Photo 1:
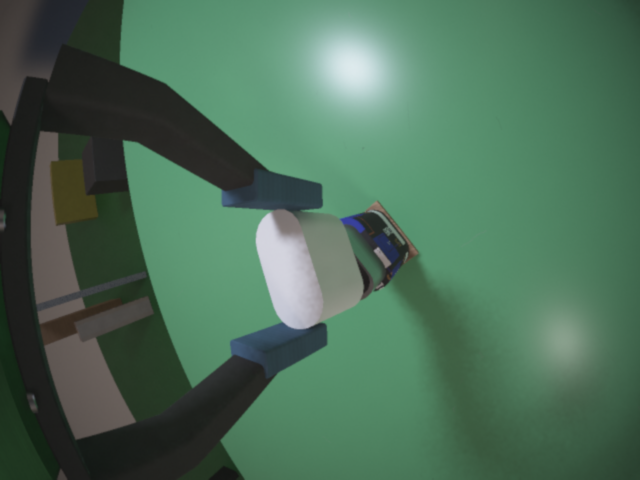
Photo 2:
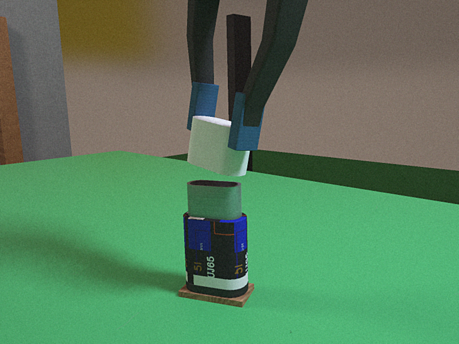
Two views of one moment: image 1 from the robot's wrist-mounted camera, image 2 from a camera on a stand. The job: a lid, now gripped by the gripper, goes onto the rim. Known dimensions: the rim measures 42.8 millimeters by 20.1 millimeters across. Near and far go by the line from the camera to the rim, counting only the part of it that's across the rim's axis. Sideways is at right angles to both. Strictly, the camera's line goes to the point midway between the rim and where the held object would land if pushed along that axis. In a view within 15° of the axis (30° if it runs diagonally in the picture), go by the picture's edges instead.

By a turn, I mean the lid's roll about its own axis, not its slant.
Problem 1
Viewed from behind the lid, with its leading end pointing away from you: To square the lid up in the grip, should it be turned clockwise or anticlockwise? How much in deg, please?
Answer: clockwise, 19 degrees
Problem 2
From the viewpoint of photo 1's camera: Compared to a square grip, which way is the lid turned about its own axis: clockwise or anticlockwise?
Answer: anticlockwise
